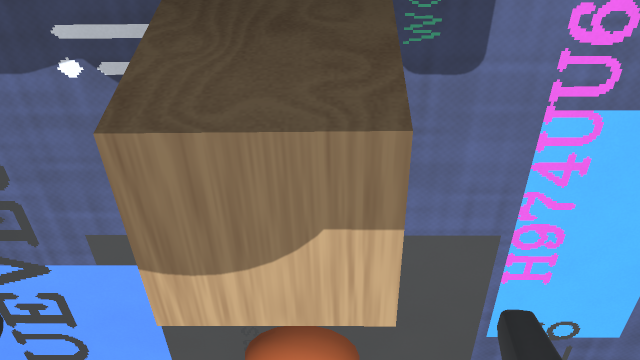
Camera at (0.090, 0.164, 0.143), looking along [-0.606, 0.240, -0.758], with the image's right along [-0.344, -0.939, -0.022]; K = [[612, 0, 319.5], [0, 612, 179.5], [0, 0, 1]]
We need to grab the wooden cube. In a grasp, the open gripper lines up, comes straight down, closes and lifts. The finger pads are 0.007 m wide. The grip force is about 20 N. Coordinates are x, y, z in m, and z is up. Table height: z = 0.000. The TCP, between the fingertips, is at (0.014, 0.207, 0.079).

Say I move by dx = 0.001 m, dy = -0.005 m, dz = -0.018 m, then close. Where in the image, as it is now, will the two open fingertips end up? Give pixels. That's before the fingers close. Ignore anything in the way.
(57, 228) and (503, 232)

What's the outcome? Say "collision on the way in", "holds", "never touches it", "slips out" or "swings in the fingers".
never touches it

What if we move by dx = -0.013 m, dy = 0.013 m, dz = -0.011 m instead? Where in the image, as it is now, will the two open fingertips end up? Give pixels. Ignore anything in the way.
(12, 320) and (434, 325)

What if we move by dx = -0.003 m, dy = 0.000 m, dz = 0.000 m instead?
(10, 322) and (501, 328)

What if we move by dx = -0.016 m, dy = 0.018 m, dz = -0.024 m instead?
(26, 284) and (407, 288)
